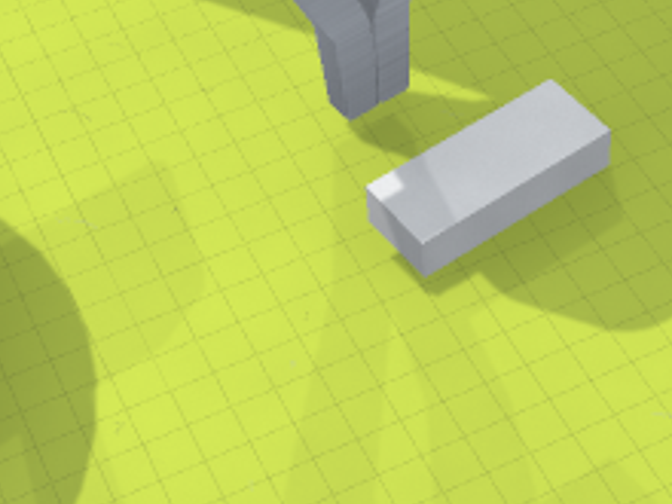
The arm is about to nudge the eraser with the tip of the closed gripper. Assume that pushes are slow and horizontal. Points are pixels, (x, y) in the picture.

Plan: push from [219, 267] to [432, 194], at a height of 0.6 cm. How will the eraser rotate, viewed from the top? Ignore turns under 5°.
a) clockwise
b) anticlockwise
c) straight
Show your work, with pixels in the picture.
In the picture, it goes mostly right.
The center of mass is at [489, 175].
The push's line passes through the center of mass.
Pushing right, through the center of mass, slides it with almost no turn.
Answer: c
